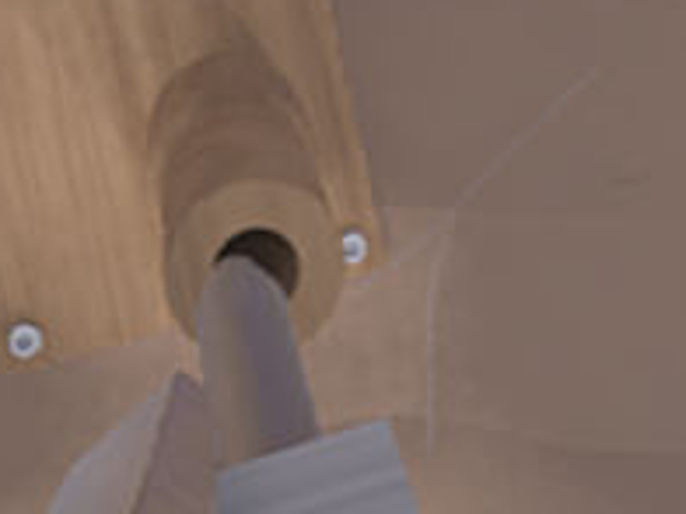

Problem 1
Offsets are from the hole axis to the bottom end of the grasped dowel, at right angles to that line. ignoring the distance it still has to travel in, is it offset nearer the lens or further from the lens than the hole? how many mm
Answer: nearer the lens, 3.2 mm
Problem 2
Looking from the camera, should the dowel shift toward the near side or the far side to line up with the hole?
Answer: Far side
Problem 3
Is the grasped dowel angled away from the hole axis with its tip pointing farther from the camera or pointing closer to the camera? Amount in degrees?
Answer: Closer, 9°
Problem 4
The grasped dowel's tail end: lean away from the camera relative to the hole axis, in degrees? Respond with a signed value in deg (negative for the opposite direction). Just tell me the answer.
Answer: 9
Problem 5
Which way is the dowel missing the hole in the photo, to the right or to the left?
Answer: It's missing it to the left.
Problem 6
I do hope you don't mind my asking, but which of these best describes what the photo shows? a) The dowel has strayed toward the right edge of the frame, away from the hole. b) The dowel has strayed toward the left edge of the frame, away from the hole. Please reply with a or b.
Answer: b
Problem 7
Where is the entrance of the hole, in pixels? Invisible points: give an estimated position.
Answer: [256, 271]
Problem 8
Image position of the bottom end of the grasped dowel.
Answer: [234, 279]
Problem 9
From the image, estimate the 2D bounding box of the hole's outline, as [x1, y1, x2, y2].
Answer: [212, 227, 300, 316]
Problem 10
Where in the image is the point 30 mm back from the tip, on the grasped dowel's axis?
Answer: [275, 485]
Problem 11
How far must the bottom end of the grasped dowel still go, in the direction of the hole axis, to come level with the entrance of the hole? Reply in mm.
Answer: 7.4 mm
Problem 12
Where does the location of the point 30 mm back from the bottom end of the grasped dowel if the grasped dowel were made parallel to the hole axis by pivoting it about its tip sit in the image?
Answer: [260, 436]
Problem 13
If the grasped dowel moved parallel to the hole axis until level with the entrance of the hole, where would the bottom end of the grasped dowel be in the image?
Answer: [229, 251]
